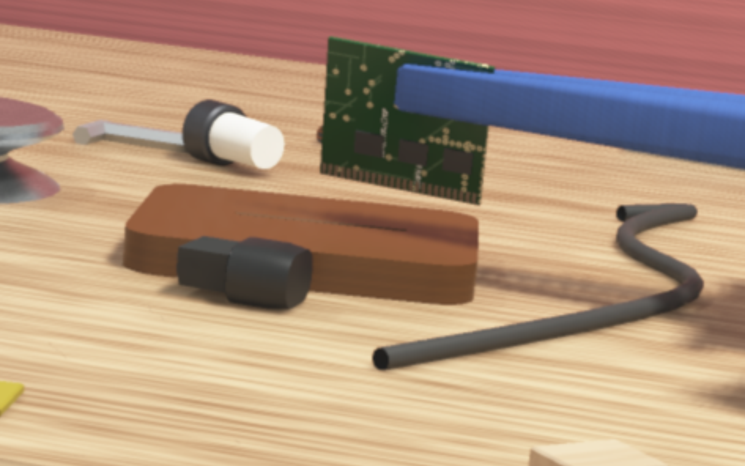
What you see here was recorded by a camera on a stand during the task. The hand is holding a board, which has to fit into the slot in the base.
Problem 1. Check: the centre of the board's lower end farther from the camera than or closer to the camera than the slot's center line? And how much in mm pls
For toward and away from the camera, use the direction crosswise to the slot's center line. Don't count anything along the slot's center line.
Unclear from this view: probably between 6.0 mm closer and 5.0 mm farther. A closer look or another angle would help.
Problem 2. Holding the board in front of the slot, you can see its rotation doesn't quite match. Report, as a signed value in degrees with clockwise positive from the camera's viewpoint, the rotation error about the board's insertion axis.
+14 degrees
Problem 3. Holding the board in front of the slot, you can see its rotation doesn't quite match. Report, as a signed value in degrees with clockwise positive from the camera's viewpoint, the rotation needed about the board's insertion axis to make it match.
-14 degrees
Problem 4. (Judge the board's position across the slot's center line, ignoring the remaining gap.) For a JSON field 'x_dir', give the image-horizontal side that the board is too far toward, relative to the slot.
right
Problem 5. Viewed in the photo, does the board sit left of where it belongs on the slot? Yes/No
No
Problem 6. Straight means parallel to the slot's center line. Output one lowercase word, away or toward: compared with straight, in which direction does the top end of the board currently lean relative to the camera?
toward
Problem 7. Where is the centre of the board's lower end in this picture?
[399, 189]
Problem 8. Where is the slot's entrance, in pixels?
[320, 221]
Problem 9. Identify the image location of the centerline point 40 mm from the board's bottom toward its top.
[409, 66]
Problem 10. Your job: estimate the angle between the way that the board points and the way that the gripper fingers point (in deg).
87°
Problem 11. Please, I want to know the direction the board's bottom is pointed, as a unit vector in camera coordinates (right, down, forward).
[-0.07, 0.86, 0.50]
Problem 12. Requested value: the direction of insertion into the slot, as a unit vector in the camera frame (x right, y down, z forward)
[-0.09, 0.96, 0.26]
